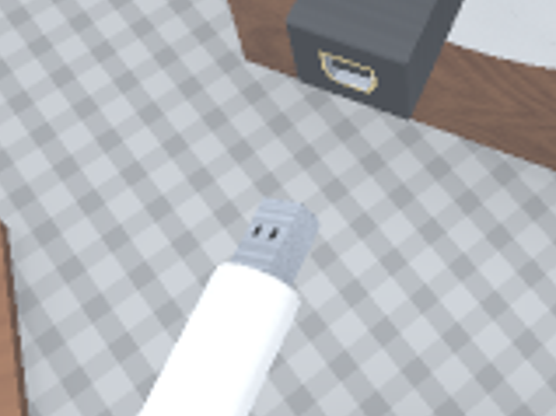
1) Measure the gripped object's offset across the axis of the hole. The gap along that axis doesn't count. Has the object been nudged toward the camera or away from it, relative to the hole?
Away from it
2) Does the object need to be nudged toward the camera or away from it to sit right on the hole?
Toward it
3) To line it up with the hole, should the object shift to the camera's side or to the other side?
the camera's side
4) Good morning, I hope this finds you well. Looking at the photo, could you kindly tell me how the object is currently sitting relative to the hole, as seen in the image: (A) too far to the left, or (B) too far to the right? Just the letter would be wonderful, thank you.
B
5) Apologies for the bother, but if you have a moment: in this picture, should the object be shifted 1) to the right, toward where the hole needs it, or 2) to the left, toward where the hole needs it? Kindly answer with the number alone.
2
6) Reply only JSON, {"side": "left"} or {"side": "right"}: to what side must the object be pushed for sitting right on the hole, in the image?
{"side": "left"}
